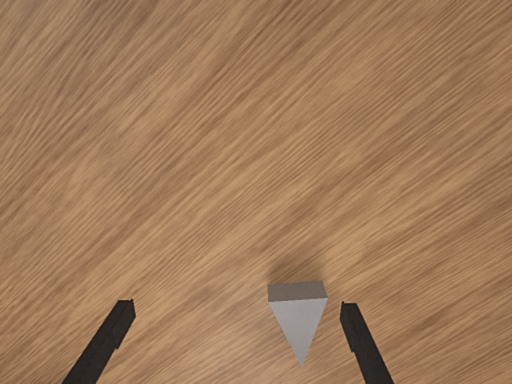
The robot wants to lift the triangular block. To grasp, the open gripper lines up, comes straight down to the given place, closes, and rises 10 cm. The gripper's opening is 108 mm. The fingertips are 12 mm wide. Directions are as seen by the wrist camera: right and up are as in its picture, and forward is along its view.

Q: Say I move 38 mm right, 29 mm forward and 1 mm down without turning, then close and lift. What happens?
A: It's held firmly, and lifts cleanly.
